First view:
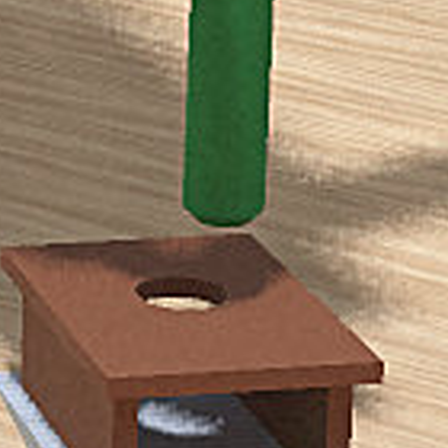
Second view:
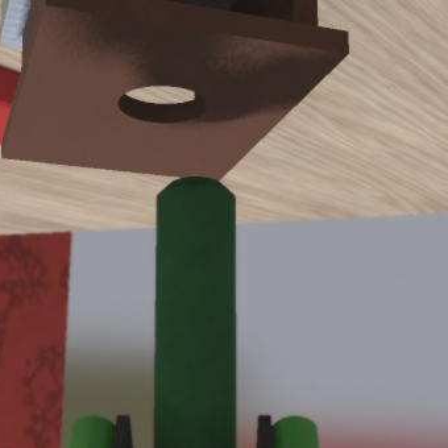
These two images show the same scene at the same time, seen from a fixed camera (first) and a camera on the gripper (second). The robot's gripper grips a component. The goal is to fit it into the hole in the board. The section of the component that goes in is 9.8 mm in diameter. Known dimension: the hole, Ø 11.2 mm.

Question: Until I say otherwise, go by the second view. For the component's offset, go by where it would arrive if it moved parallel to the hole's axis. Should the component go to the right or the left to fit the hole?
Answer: It should go to the left.
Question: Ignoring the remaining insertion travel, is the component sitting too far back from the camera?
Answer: Yes.
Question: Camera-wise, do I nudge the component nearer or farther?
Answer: nearer
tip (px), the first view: (222, 218)
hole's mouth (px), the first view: (181, 292)
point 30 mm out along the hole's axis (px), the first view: (191, 57)
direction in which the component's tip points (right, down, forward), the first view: [0.02, 0.97, 0.24]
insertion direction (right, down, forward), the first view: [0.02, 0.97, 0.24]
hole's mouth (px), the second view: (163, 105)
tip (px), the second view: (196, 185)
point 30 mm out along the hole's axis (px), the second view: (160, 345)
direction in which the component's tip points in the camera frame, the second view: [0.00, -0.98, 0.18]
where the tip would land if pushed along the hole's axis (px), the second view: (196, 112)
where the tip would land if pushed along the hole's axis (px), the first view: (219, 293)
